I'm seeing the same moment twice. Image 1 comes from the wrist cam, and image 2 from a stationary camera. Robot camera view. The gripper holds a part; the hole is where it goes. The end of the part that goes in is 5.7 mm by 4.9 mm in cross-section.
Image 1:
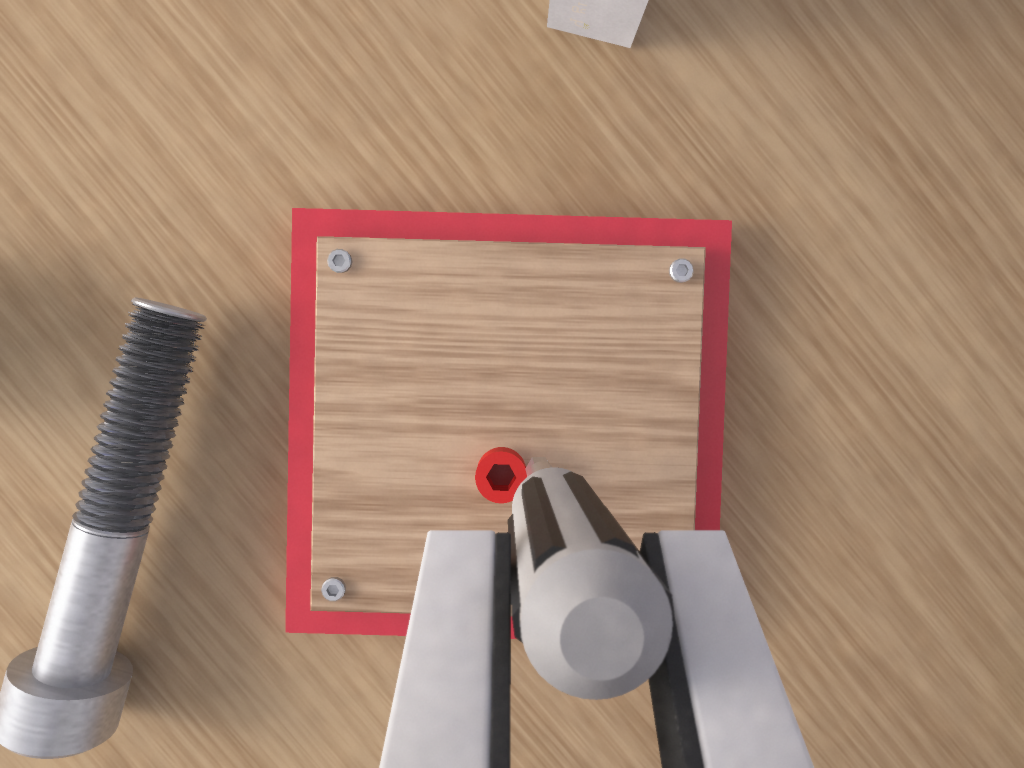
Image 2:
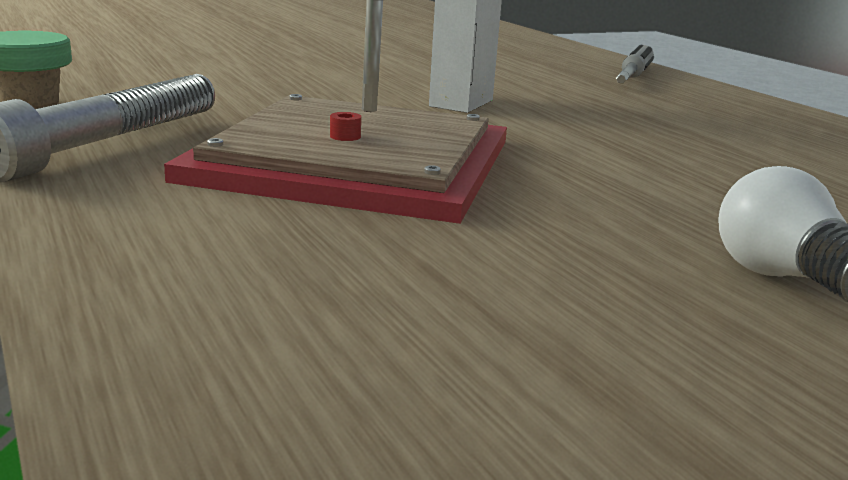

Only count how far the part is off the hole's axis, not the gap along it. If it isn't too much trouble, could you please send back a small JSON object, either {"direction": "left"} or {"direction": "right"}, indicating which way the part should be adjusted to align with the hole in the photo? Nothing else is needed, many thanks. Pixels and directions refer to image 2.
{"direction": "left"}
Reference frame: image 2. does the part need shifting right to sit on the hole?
no
